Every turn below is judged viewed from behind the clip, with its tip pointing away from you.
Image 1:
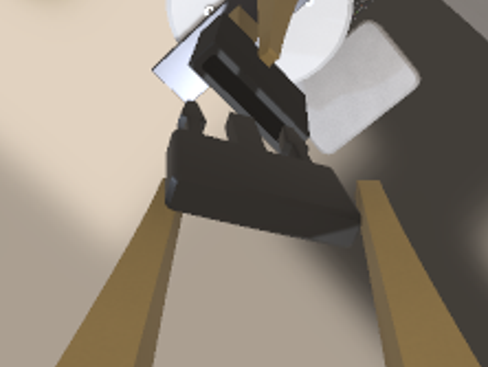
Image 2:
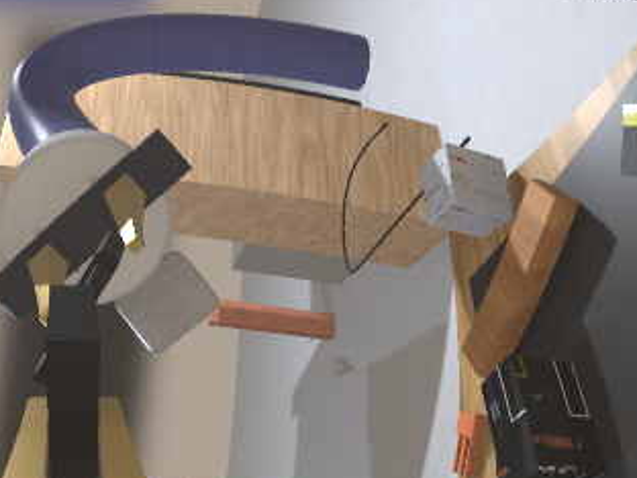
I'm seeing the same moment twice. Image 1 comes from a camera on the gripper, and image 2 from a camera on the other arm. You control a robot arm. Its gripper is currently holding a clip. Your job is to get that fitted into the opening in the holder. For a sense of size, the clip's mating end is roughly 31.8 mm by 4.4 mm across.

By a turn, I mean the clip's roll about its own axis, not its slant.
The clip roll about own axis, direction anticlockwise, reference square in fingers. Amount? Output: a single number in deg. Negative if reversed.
-18
